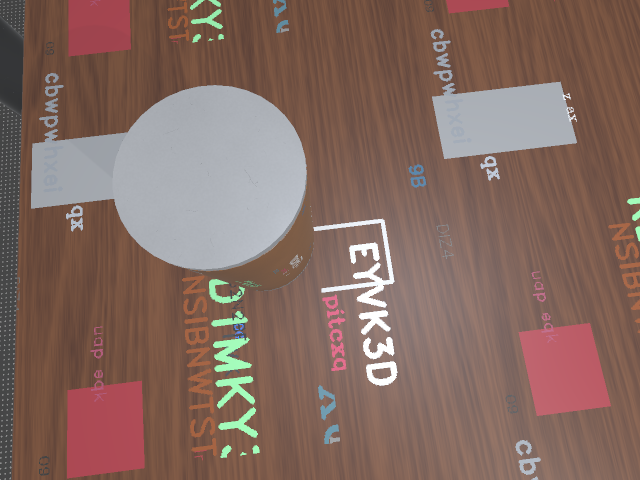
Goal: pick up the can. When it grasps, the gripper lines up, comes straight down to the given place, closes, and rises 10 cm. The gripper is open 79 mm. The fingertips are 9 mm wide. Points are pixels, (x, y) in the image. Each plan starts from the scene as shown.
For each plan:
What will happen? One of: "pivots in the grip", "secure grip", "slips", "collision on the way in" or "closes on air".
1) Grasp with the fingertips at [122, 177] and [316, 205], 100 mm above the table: secure grip
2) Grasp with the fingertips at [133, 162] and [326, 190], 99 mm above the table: secure grip
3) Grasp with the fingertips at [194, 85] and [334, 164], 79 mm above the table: slips
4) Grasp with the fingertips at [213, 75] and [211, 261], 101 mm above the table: collision on the way in
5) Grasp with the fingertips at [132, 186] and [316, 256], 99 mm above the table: secure grip
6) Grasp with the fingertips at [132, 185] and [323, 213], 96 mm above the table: secure grip
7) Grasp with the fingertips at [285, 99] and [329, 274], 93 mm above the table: slips
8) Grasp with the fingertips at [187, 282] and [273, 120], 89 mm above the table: secure grip
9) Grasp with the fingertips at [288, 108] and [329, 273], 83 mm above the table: slips
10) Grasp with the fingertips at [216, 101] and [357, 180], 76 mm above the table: slips
